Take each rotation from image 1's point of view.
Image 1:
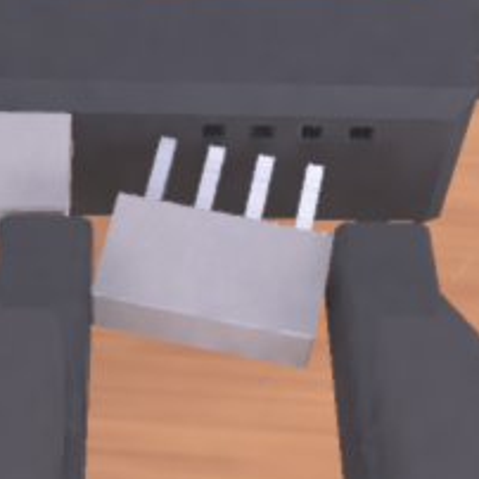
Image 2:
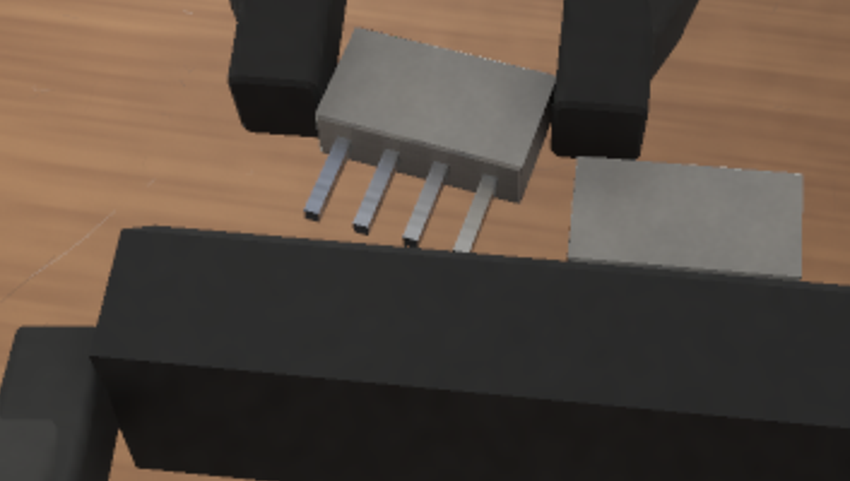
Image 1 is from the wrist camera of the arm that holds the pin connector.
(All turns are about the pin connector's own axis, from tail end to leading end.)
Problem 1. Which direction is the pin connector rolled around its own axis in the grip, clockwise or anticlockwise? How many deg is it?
0°
